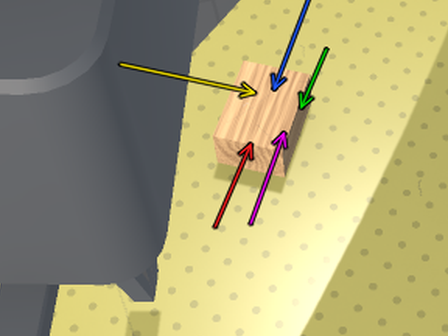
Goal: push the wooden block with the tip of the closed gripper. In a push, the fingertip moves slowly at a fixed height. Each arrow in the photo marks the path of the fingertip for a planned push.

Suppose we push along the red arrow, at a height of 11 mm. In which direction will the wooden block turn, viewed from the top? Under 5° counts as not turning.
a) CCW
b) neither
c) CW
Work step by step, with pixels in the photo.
The push goes from (215, 226) to (250, 144).
In the photo, it goes mostly up.
The center of mass is at (263, 118). Projected to the push's height, it's at (263, 113).
The push's line passes through the center of mass.
Pushing up, through the center of mass, slides it with almost no turn.
Answer: b
